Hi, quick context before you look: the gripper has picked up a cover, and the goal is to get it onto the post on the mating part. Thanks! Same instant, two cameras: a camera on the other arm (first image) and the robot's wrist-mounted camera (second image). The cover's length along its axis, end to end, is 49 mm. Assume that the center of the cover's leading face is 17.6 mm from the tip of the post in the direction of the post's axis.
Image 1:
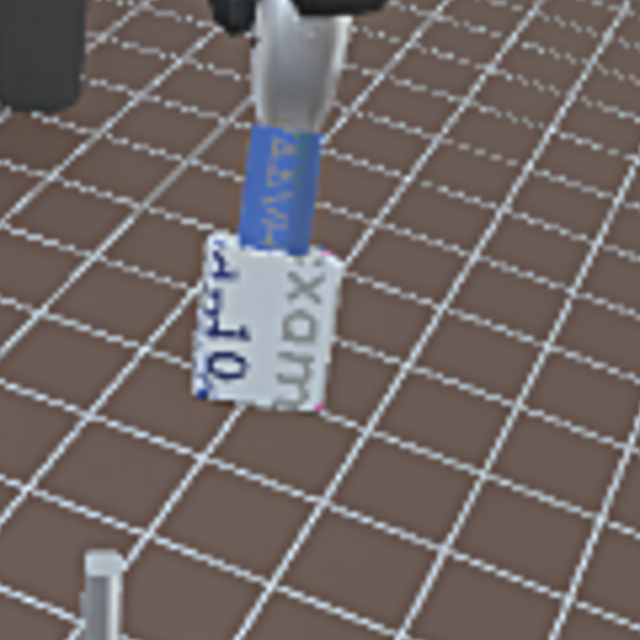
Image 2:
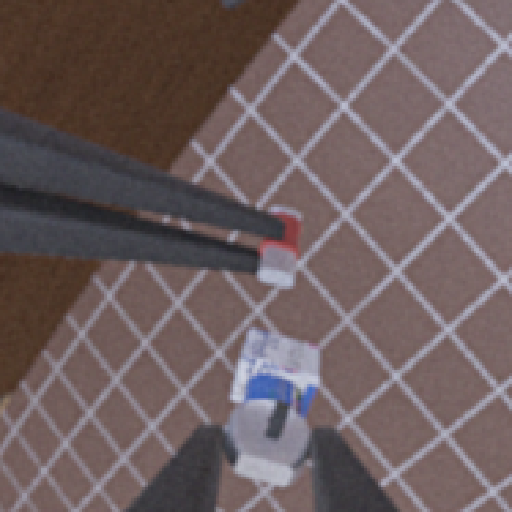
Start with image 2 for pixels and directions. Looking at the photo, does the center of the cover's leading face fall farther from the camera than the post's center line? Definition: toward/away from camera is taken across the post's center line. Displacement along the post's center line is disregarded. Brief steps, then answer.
Image 2: leading end at (278, 358), post at (276, 277)
Image 1: leading end at (253, 391), post at (103, 563)
Let g be the gap along the axis, d the offset away from image 2's camera, and s the offset to the right in image 2
s ≈ 3.2 mm
In image 2 it looks 20.3 mm out along the axis: 0.31 g + 0.95 d - 0.02 s = 20.3
In image 1 it looks 18.5 mm out along the axis: 0.96 g + 0.04 d + 0.27 s = 18.5
Solving: g = 17.7 mm, d = 15.7 mm
Answer: yes
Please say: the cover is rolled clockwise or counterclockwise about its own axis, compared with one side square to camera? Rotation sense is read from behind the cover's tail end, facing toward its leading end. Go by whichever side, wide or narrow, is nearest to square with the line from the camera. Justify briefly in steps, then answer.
Across its leading end, its midline runs from (243, 348) to (313, 368)
Square to the camera, that would run from (242, 353) to (314, 363)
So it's rolled about 10° clockwise
Answer: clockwise
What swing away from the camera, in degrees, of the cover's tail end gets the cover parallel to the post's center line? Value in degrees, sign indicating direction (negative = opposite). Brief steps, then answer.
If it were straight, the cover would be seen about 24° from end-on
It's seen about 28° from end-on
Its tail end leans 28 - 24 = 4° farther from the camera, so its leading end points closer to the camera
Answer: -4
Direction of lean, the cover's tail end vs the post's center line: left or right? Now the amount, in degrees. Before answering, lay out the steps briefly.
Leading end at (278, 358)
30 mm back along its center line: (270, 421)
If it were straight, that would be at (273, 413)
The difference has a component of 1.8 px left
At about 4.53 px/mm, that's 1.8 / 4.53 = 0.4 mm
Its tail end leans asin(0.4 / 30) = 1° that way, so its leading end points right
Answer: left, 1°
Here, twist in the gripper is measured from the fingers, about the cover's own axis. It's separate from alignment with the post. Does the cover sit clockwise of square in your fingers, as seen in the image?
Yes
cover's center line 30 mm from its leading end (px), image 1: (290, 105)
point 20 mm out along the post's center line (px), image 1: (110, 371)
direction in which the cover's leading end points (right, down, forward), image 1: [-0.11, 0.94, 0.32]
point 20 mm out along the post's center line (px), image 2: (272, 303)
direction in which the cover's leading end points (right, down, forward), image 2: [0.05, -0.46, 0.89]
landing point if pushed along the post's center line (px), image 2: (281, 332)
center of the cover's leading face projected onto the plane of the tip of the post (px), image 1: (243, 553)
